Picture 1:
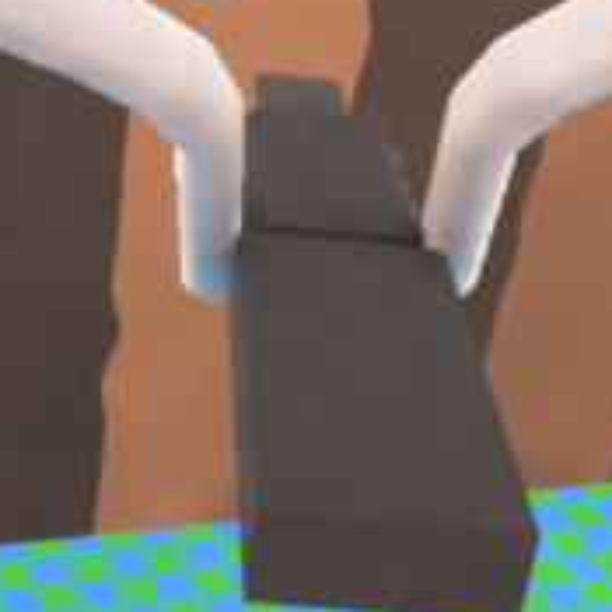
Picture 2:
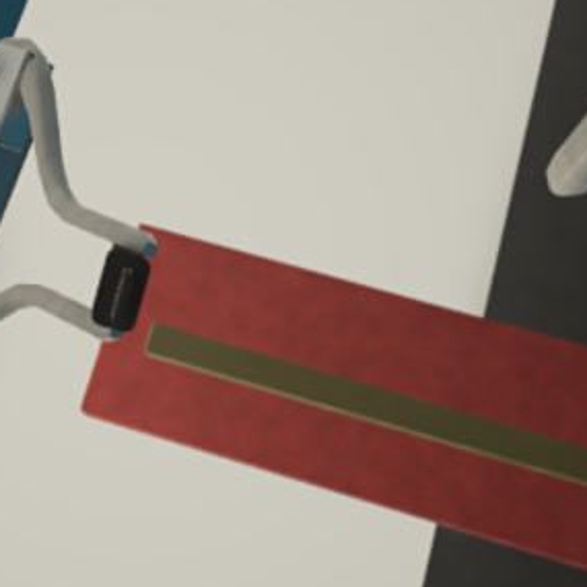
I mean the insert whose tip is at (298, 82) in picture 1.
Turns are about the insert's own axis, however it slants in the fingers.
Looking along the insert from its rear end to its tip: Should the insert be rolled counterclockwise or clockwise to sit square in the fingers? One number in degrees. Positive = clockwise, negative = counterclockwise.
-6
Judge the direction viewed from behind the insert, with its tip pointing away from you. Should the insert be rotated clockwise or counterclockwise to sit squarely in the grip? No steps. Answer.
counterclockwise
